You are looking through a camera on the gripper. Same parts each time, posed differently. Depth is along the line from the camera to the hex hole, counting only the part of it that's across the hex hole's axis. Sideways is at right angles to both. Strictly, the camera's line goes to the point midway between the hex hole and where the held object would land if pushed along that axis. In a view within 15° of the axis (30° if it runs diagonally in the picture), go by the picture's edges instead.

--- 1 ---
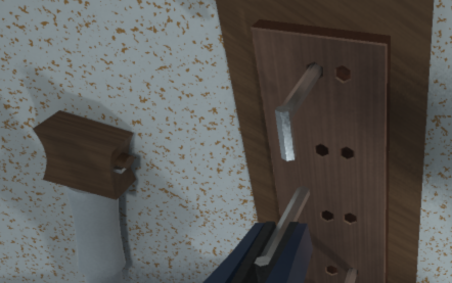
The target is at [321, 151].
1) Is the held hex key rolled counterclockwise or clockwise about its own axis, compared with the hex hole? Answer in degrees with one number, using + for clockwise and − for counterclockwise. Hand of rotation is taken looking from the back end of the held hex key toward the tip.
-1

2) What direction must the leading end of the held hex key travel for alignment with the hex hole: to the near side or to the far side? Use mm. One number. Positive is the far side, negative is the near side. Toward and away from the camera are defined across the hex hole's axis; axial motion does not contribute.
2.3

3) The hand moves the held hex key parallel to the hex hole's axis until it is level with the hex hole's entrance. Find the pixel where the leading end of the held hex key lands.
[326, 146]

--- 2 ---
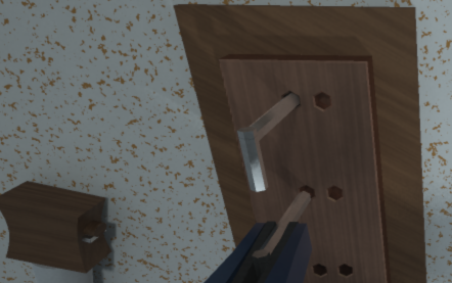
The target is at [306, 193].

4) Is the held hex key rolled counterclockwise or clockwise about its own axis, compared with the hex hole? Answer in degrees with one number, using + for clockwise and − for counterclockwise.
0

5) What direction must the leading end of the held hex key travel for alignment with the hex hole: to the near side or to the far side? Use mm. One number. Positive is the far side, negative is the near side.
0.0

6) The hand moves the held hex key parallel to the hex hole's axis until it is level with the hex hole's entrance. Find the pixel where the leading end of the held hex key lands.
[306, 193]

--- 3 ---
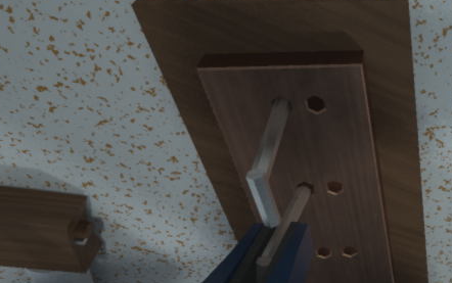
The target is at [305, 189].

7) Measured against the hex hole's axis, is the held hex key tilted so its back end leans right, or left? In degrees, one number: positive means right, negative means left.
-8

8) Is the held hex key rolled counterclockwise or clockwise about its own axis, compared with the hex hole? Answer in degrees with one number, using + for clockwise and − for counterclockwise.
11

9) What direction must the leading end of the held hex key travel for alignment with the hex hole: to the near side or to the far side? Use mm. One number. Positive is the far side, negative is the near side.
-0.3

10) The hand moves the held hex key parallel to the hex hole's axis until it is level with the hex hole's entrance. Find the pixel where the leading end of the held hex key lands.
[304, 189]

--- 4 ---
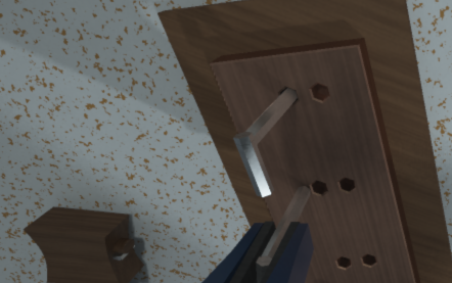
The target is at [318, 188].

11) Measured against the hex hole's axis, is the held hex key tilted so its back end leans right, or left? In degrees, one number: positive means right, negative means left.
1

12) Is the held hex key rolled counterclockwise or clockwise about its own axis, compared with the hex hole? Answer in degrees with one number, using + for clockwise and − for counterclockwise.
19

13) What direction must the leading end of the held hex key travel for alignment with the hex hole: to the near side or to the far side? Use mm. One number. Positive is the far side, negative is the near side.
-2.5

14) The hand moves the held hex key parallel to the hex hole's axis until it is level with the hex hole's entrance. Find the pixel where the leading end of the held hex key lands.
[305, 189]

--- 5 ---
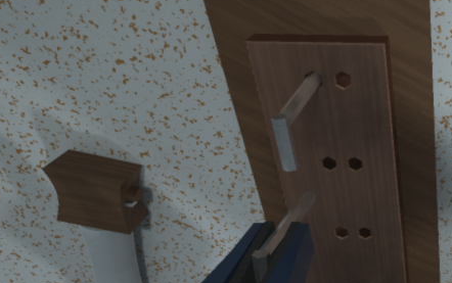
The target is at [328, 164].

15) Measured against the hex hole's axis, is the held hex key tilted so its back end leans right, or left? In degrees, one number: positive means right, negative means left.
-5

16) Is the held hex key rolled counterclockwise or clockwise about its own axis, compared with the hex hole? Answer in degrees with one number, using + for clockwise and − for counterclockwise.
4

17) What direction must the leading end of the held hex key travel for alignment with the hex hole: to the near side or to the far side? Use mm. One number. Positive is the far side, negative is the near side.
-1.2

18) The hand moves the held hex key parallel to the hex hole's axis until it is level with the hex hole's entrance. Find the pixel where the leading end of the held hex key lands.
[325, 166]

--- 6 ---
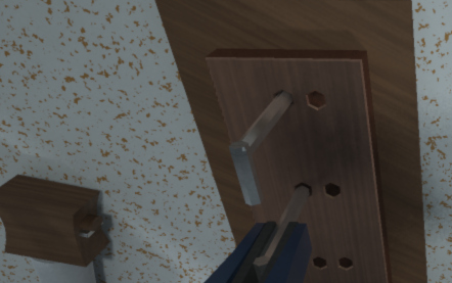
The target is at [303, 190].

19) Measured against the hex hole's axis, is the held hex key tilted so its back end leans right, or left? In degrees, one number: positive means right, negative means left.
0

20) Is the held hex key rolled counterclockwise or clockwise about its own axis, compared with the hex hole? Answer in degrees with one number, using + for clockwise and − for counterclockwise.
0

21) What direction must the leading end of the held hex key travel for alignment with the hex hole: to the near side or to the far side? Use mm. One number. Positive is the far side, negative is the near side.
0.0

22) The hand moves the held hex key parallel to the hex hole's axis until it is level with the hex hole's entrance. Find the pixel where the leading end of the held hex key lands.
[303, 190]

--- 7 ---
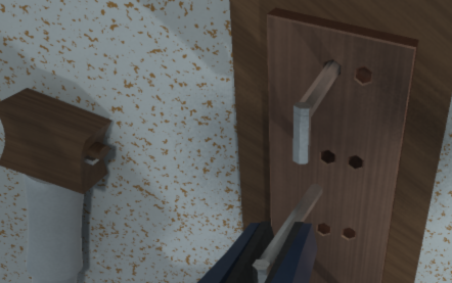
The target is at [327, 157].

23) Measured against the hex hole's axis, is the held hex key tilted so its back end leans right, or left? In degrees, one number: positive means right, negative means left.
-5

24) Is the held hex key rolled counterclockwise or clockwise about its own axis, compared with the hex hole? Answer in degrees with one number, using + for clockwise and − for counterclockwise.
1

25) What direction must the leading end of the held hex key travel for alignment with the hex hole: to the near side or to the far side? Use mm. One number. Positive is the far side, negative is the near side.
-3.5

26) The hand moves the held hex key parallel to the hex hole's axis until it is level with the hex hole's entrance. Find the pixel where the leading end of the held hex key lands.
[326, 168]

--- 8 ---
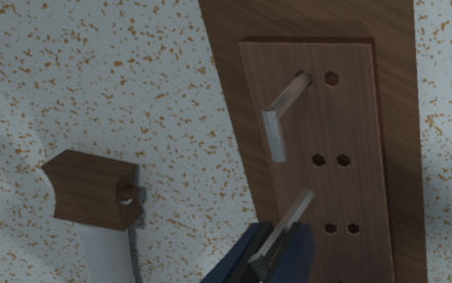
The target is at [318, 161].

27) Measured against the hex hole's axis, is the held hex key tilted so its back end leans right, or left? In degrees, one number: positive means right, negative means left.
-4

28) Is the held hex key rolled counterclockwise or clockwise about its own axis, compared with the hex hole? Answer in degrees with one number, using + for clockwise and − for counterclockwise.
-22

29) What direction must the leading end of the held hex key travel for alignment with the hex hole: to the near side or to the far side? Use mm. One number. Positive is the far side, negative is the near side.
3.4

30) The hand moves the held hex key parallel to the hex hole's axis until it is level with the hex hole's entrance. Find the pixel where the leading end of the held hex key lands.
[328, 156]
